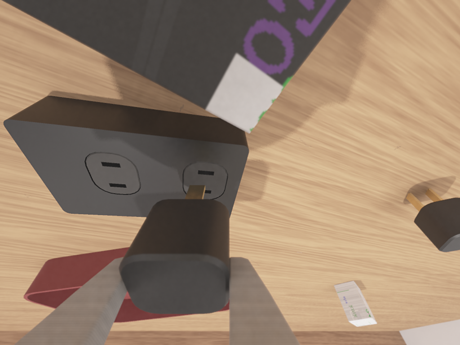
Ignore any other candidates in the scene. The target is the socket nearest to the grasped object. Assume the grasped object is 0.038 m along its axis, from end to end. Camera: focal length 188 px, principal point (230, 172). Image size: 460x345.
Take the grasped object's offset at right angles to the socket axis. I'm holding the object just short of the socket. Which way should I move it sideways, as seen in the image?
Right.
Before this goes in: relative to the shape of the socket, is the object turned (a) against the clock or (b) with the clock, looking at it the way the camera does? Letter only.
a
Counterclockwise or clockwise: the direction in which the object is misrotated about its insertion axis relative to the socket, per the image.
counterclockwise
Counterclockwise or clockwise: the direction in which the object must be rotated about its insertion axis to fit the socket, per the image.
clockwise
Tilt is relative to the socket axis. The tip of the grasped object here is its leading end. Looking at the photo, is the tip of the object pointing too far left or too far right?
It's pointing too far right.
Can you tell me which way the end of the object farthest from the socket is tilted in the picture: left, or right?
Left
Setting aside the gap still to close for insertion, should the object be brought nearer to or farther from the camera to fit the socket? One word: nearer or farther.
farther
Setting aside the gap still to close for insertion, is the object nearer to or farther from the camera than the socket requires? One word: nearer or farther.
nearer
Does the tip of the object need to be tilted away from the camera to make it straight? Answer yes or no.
no
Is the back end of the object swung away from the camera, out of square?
No
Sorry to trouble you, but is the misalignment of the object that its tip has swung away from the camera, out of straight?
Yes
